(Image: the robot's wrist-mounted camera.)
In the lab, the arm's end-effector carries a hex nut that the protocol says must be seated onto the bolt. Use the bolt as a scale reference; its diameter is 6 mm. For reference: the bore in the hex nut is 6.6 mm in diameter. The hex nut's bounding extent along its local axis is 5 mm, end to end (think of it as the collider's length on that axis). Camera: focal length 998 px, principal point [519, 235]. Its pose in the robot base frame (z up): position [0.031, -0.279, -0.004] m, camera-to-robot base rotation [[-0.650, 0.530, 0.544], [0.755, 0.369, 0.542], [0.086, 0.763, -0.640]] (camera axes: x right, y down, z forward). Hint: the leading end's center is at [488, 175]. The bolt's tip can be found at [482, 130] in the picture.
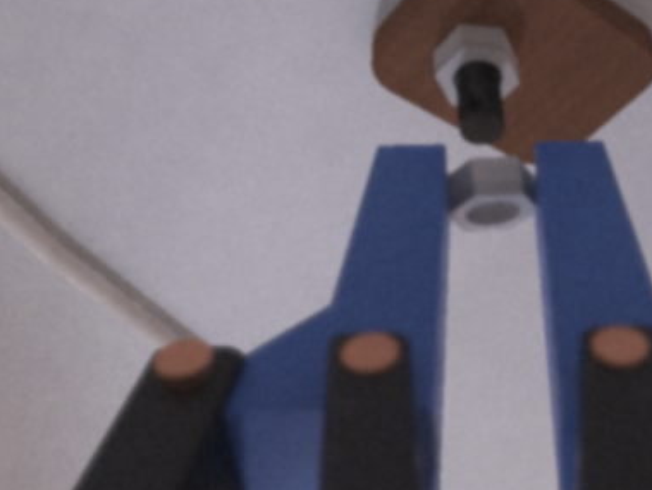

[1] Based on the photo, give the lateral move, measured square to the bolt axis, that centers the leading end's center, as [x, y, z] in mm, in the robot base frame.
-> [0.0, -0.2, 0.0]
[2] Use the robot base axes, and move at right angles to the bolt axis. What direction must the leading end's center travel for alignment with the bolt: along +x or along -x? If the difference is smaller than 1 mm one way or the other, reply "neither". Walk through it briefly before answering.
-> Move right ≈ -0.2 mm, along [-0.68, 0.73, 0.00]
Move farther from the camera ≈ -0.1 mm, along [0.73, 0.68, 0.00]
x: -0.2 × -0.68 + -0.1 × 0.73 = 0.1 mm
Final answer: neither
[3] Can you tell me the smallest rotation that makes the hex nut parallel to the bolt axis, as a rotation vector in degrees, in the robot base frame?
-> [13, -11, 0]
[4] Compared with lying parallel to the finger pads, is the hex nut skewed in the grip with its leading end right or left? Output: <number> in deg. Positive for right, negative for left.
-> -6
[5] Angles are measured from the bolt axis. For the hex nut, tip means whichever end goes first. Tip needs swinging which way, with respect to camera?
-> Away from the camera.
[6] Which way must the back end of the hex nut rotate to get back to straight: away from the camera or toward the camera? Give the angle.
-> Toward the camera, 17°
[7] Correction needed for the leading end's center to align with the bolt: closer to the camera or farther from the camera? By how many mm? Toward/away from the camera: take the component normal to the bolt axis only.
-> Closer, 0.1 mm
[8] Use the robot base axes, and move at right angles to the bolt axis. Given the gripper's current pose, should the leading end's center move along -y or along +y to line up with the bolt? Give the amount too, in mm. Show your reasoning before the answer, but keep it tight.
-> Move right ≈ -0.2 mm, along [-0.68, 0.73, 0.00]
Move farther from the camera ≈ -0.1 mm, along [0.73, 0.68, 0.00]
y: -0.2 × 0.73 + -0.1 × 0.68 = -0.2 mm
Final answer: -y, 0.2 mm
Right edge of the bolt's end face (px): [505, 128]
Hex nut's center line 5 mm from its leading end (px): [493, 213]
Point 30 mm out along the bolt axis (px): [500, 329]
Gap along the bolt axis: 7.6 mm
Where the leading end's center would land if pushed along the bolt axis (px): [484, 130]
